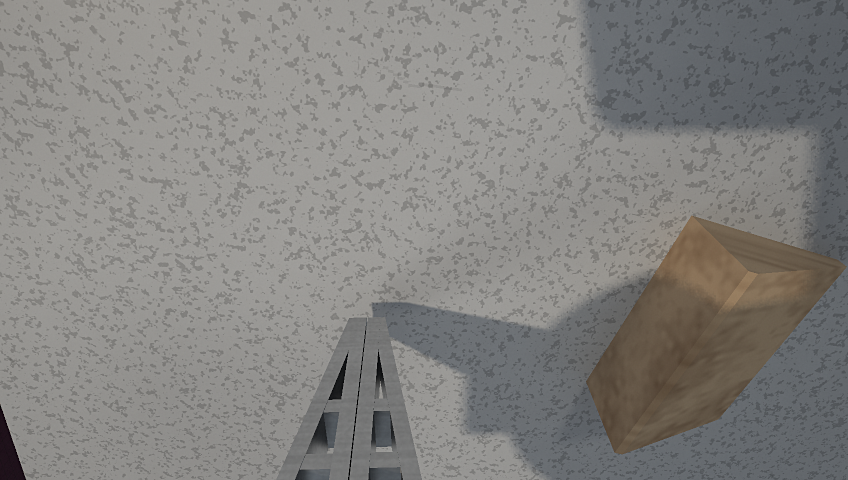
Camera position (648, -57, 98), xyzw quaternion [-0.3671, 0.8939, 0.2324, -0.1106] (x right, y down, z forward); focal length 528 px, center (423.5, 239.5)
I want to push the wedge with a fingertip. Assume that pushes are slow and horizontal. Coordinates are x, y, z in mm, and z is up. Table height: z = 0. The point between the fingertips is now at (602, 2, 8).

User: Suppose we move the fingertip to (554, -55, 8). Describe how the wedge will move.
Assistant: It slides, and turns clockwise by about 30° (seen from above).

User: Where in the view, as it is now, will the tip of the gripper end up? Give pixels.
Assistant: (710, 301)

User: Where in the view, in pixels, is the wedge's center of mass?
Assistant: (701, 341)
